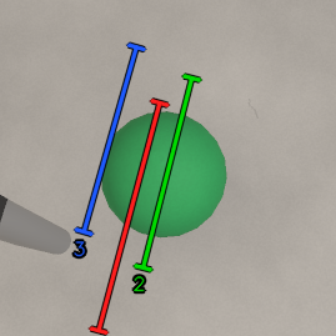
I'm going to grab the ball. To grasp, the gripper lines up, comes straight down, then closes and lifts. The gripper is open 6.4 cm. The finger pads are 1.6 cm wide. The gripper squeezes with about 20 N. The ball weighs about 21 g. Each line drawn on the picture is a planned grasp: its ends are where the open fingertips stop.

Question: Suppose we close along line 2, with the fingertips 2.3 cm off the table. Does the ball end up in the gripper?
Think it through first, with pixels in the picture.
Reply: Open fingertips: (143, 267) and (191, 78)
Way in: clear.
The fingers overlap it by 1.7 cm from their tips.
Width at the pads: 3.8 cm
Once gripped, the pads press on it about 10° from head-on.
Weight: about 21 g
Center of mass: (164, 174), 0.1 cm horizontally from the middle of where it's gripped
The pads can hold that.
Answer: Yes
